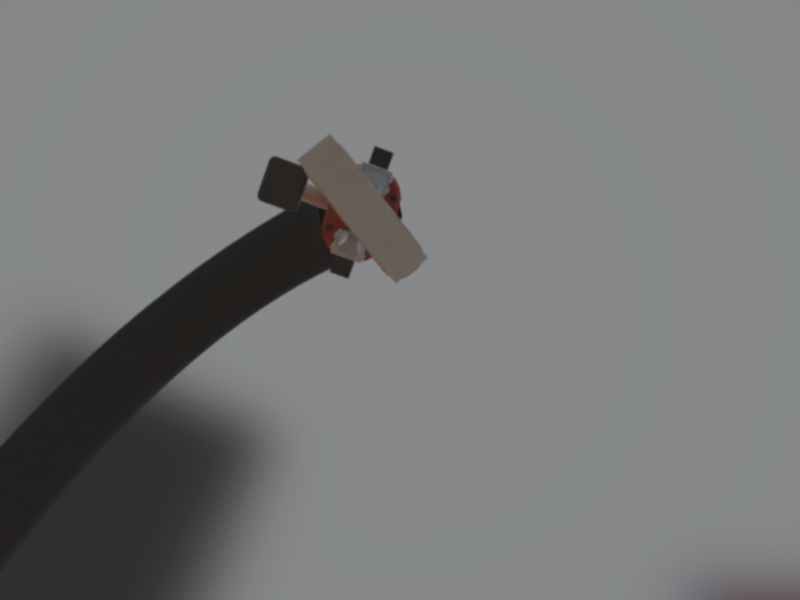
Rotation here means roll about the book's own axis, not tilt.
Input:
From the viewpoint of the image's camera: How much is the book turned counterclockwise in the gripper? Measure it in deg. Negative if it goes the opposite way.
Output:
-31
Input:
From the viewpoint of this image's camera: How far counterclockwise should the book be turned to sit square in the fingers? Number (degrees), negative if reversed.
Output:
31
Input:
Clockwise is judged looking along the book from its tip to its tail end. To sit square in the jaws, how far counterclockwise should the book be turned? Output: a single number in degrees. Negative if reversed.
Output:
31
